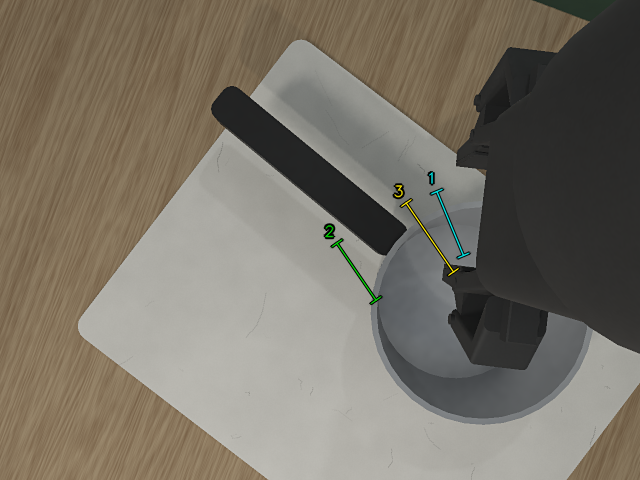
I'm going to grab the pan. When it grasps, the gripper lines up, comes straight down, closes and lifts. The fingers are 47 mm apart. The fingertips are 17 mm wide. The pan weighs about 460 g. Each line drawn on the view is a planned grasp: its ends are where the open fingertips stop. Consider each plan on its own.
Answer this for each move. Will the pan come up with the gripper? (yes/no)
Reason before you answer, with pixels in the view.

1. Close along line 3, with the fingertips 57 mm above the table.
Open fingertips: [406, 203] and [453, 271]
Way in: clear.
Between the pads: nothing. They close 4 mm short of it.
Answer: no

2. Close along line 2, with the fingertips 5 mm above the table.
Open fingertips: [337, 243] and [375, 300]
Way in: a finger hits the pan at [375, 319].
Answer: no
